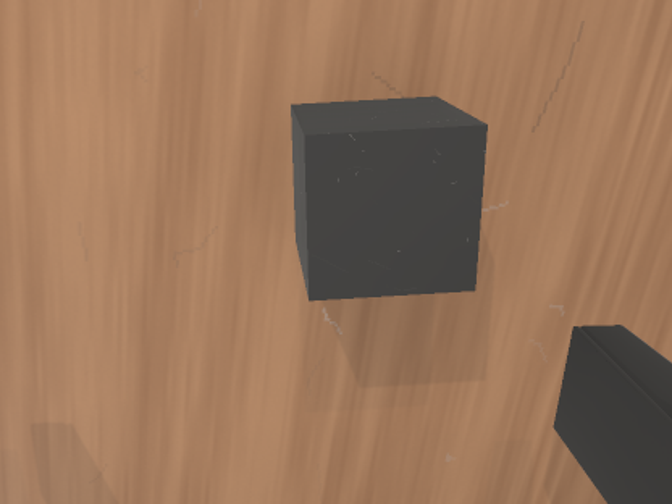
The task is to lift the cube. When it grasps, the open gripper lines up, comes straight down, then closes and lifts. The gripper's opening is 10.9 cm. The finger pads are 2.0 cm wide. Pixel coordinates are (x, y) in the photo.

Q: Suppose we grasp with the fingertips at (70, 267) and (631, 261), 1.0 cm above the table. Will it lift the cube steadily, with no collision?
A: Yes.
